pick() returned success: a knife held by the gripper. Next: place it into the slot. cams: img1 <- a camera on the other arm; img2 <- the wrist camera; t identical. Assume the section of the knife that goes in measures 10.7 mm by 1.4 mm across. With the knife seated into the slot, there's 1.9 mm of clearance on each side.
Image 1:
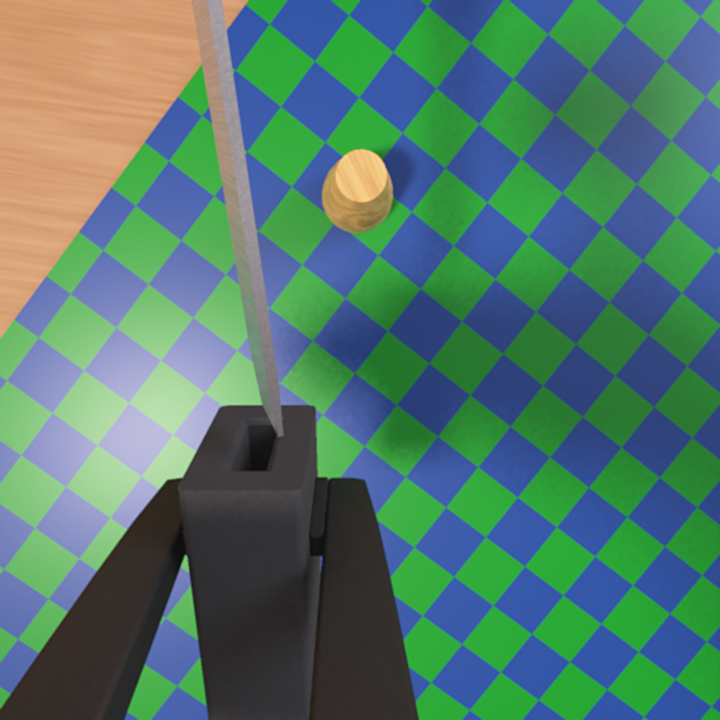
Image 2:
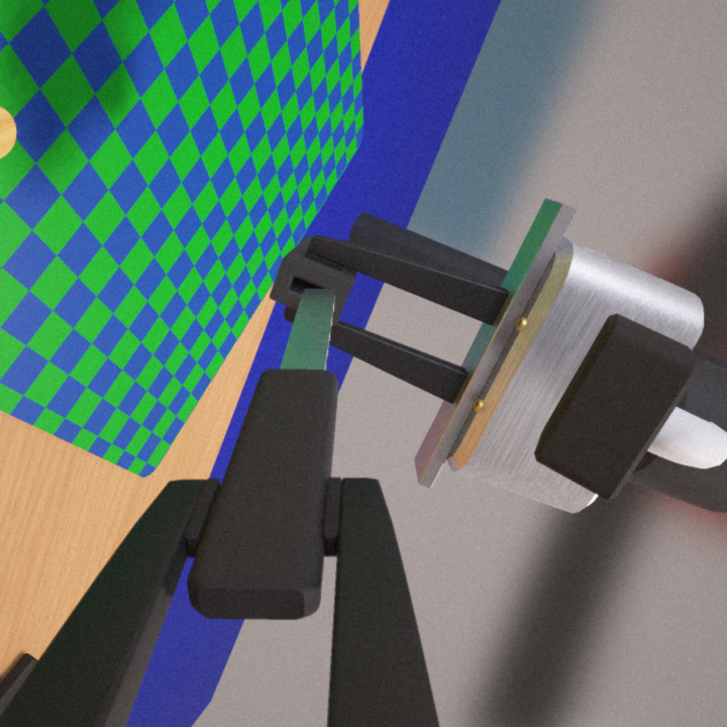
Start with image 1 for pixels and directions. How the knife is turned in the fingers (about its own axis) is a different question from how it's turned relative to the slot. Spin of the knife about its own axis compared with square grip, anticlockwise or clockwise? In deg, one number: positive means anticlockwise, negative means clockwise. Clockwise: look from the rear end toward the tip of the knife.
-2
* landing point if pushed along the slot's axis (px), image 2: (322, 286)
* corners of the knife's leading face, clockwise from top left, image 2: (305, 288), (335, 289), (335, 291), (305, 290)
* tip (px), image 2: (320, 289)
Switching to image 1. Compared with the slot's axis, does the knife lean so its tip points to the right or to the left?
right
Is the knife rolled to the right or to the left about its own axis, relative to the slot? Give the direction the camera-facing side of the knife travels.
right
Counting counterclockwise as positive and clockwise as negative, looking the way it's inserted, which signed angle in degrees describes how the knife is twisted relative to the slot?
21°
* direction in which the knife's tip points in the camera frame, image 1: [0.07, 0.90, 0.43]
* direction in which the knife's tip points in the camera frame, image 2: [0.00, -0.43, 0.90]
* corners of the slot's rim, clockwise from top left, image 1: (247, 419), (279, 419), (265, 467), (228, 467)
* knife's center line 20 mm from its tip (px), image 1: (250, 282)
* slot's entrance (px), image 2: (310, 291)
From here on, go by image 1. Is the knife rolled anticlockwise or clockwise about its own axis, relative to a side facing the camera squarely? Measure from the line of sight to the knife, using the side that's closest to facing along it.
anticlockwise
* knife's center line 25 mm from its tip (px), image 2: (314, 316)
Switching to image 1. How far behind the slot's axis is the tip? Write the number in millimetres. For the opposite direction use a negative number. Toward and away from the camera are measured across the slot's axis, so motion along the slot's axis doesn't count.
-3.6
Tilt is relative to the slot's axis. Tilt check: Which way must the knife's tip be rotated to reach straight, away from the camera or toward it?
The tip must be rotated 4° toward the camera.
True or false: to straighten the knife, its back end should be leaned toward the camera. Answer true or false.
false
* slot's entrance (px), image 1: (255, 441)
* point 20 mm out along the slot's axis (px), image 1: (246, 311)
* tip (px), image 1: (272, 418)
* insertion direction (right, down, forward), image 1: [0.00, 0.94, 0.35]
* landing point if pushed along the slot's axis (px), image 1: (274, 452)
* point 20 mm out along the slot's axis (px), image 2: (301, 305)
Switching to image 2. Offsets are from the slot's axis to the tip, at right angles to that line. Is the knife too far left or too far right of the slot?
right
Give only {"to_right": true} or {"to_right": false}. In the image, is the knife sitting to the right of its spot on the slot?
{"to_right": true}
